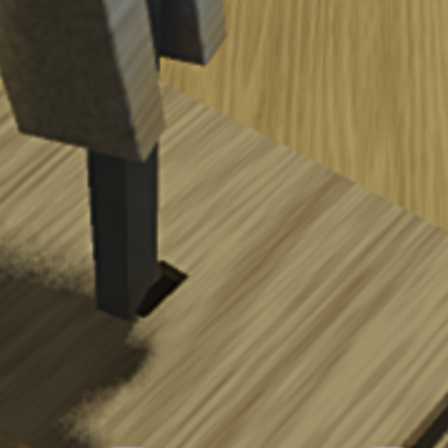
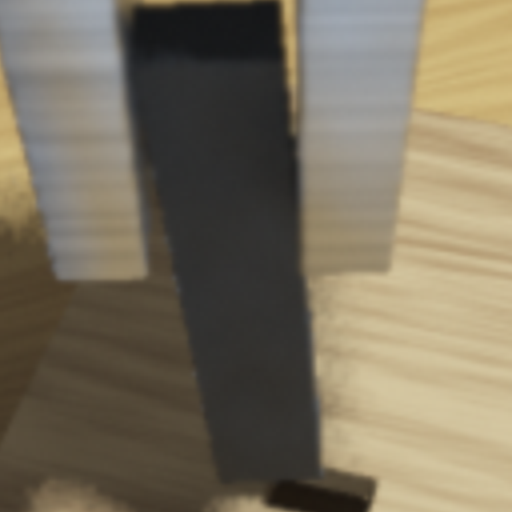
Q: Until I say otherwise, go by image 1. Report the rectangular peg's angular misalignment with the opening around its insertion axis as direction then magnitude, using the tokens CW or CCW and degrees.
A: CCW 17
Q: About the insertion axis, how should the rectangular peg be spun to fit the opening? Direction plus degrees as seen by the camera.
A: CW 17°
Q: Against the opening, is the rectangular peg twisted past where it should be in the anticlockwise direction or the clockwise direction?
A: anticlockwise
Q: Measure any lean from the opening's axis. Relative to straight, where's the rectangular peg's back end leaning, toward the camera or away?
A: It's leaning toward the camera.
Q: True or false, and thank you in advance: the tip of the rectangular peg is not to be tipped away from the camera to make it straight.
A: True
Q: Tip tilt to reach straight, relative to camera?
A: 8° toward the camera.
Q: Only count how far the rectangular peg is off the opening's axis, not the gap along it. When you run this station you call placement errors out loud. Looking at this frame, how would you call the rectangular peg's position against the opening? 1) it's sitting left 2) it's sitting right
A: 1
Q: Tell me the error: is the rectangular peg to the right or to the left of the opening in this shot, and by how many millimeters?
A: To the left, 4.3 millimeters
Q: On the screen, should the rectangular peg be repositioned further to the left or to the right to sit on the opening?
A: It should be repositioned further to the right.
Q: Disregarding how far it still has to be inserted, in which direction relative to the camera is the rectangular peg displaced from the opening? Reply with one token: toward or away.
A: toward
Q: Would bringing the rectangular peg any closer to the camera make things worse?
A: Yes
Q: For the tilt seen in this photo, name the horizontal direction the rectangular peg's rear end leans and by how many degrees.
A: Right, 6°
